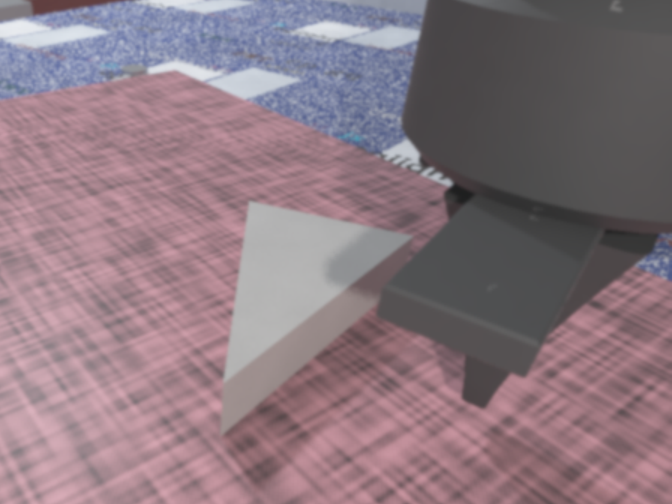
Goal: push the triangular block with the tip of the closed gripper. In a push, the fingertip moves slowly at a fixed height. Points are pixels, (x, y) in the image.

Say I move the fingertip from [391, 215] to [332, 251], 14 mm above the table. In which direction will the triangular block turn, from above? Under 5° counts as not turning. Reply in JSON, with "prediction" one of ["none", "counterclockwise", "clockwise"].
{"prediction": "none"}
